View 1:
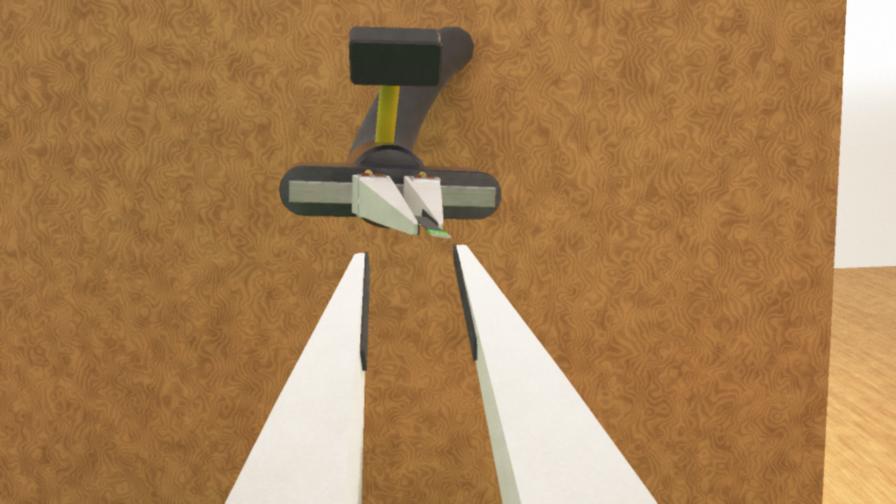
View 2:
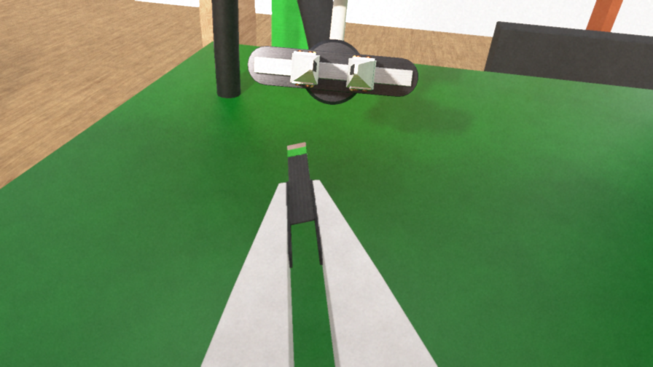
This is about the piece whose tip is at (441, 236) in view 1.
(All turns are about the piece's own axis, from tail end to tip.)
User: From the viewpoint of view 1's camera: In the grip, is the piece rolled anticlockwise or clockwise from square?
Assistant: clockwise
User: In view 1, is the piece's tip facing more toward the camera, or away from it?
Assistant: toward
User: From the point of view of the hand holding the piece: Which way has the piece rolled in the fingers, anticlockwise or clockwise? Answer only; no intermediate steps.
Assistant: anticlockwise
